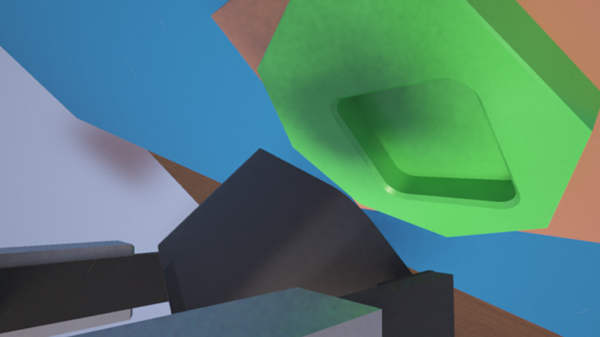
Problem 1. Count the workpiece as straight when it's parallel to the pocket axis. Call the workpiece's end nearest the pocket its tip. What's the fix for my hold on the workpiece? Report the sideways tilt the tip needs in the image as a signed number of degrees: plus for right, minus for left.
-11.6°

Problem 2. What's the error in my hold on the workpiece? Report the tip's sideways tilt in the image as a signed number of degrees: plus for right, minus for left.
11.6°

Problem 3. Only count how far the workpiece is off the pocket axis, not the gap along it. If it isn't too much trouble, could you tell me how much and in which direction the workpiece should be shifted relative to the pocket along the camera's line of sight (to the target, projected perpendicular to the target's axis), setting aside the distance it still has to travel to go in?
19.7 mm away from the camera

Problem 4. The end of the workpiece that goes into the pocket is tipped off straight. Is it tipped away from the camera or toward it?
toward

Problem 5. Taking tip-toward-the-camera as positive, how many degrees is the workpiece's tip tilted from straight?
11.7 degrees

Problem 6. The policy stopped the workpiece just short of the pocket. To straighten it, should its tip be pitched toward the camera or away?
Its tip should be pitched away from the camera.
